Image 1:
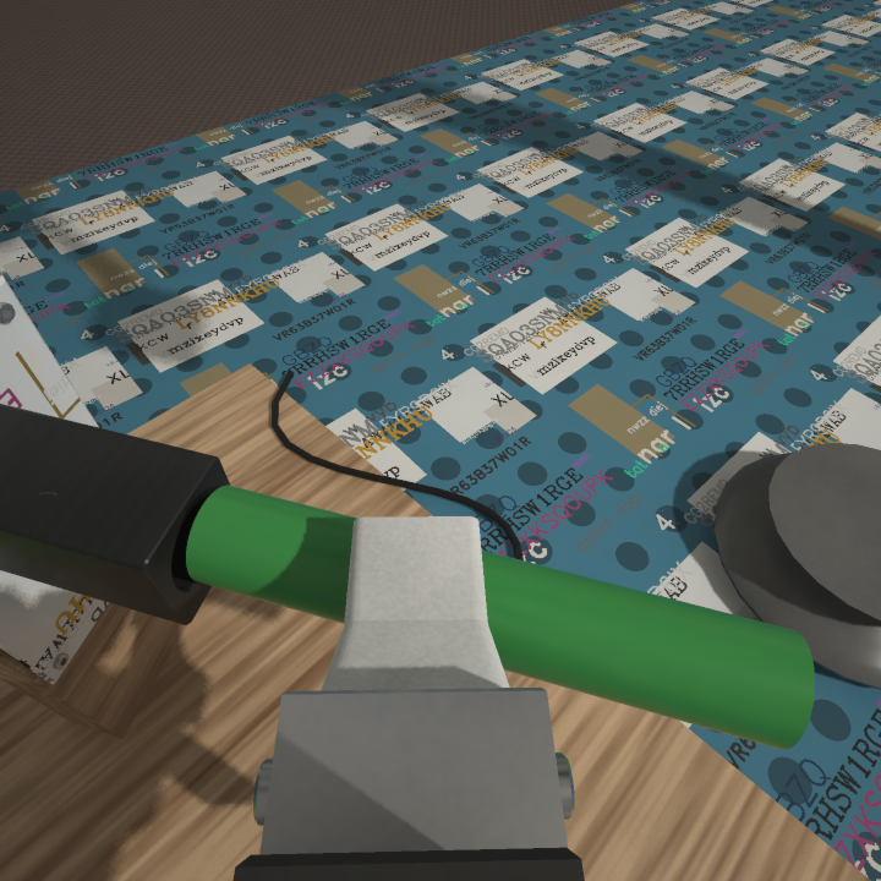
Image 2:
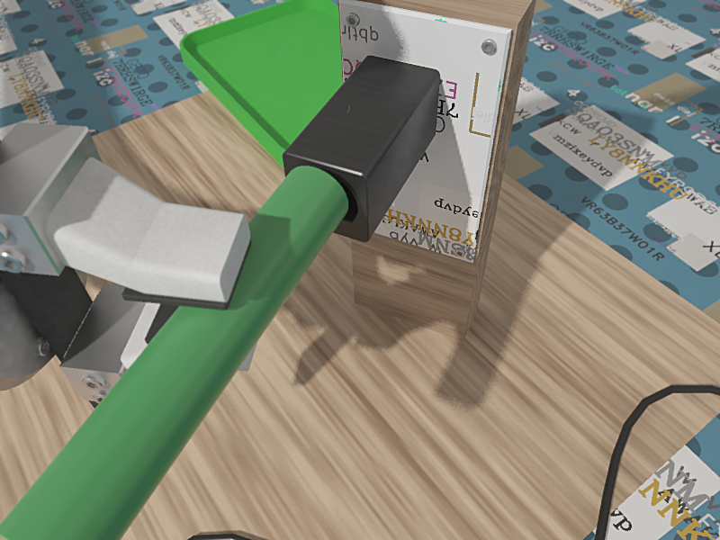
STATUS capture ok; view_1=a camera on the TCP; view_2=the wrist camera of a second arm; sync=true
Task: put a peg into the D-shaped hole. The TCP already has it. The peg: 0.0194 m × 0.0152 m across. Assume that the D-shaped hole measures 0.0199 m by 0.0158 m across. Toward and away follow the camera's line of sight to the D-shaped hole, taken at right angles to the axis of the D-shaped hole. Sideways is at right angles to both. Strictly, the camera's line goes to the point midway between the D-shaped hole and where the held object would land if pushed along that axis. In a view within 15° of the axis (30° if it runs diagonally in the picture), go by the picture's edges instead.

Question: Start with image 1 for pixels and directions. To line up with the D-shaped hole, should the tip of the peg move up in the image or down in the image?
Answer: Down
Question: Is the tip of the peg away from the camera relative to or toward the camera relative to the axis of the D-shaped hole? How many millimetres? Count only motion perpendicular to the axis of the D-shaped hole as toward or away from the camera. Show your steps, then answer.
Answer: Image 1: leading end at (215, 533), D-shaped hole at (203, 542)
Image 2: leading end at (317, 194), D-shaped hole at (326, 199)
Let g be the gap along the axis, d the offset away from image 1's camera, and s the offset downward in image 1
s ≈ -2.4 mm
In image 1 it looks 1.6 mm out along the axis: 0.89 g + 0.46 d = 1.6
In image 2 it looks -2.9 mm across the axis (right is positive): 0.81 d - 0.59 s = -2.9
Solving: g = 4.6 mm, d = -5.3 mm
Answer: Toward, 5.3 mm
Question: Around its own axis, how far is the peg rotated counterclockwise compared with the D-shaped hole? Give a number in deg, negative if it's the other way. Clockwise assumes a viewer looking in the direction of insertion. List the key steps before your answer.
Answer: Across its leading end, its midline runs from (190, 576) to (239, 494)
Matched to the D-shaped hole, that would run from (190, 576) to (239, 494)
So it's rolled about 0°
Answer: 0
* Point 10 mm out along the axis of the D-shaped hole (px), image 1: (247, 554)
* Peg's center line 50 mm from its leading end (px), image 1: (462, 600)
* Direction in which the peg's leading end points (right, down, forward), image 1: [-0.96, -0.22, 0.16]
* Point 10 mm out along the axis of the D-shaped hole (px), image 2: (309, 221)
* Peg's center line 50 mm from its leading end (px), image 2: (216, 327)
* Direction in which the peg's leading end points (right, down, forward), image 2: [0.43, -0.69, 0.58]
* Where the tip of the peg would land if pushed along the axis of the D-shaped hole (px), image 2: (324, 184)
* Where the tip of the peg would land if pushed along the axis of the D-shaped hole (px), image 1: (195, 527)
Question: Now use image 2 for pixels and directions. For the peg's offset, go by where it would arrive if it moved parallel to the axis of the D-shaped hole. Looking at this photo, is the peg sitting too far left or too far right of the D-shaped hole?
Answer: It's sitting too far left.
